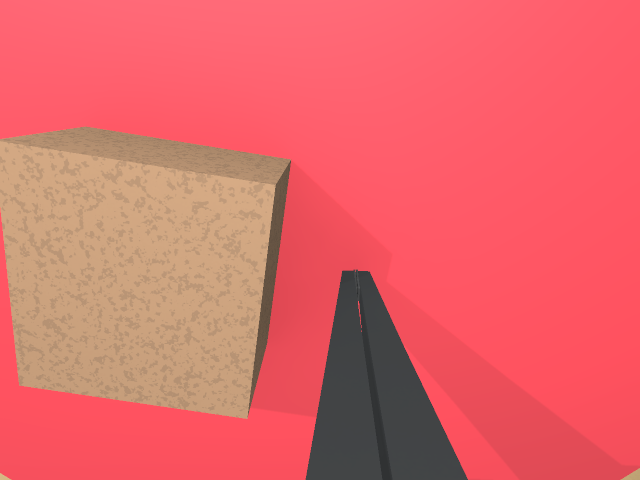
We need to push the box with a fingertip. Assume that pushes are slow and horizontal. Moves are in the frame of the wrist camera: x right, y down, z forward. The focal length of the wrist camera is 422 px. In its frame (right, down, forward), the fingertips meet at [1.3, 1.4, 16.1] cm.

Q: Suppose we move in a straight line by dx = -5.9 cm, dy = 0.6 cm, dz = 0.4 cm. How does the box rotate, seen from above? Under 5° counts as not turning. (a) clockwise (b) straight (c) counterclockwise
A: a

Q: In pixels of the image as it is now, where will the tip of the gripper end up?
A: [203, 289]

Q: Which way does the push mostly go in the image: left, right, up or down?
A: left

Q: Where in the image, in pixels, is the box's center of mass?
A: [162, 266]
